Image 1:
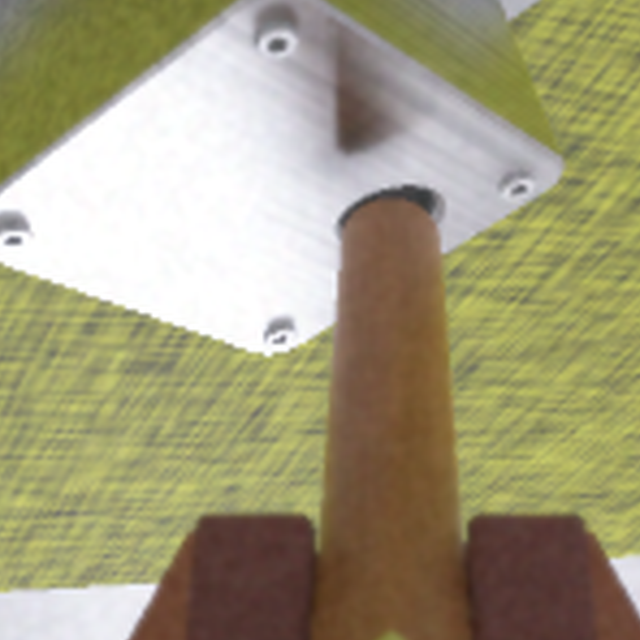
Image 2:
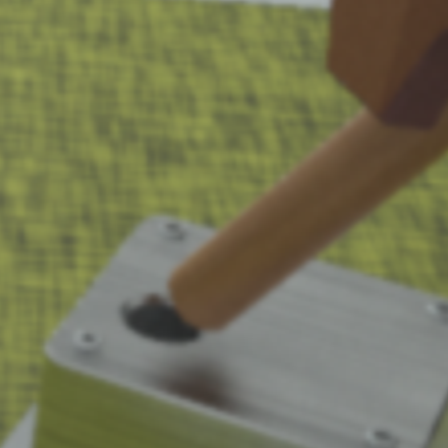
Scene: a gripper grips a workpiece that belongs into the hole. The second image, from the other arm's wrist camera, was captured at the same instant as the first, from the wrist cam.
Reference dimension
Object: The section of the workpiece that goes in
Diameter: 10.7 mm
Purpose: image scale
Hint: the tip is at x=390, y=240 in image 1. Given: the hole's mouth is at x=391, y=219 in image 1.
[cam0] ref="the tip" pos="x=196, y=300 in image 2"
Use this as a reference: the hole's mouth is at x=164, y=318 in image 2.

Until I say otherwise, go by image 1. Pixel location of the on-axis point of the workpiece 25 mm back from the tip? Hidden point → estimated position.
x=390, y=366
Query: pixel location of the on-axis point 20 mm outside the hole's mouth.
x=436, y=376
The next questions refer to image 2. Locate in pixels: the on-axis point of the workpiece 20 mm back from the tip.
x=284, y=229
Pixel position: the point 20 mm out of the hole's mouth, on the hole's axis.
x=184, y=196
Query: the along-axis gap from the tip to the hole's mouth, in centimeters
0.6
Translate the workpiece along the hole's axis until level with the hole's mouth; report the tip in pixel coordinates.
x=191, y=334
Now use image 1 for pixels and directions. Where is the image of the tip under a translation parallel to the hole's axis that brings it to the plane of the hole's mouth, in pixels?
x=378, y=199
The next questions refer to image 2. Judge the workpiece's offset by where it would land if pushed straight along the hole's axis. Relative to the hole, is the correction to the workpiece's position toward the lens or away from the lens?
Away from the lens
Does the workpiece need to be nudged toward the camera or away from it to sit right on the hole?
Away from it
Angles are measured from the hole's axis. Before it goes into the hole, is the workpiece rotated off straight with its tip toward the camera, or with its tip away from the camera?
It's rotated with its tip away from the camera.
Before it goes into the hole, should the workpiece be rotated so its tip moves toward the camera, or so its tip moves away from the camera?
It should be rotated so its tip moves toward the camera.
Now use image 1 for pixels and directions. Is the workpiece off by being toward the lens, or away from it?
Toward the lens, 5 mm.
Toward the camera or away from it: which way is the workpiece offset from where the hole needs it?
Toward
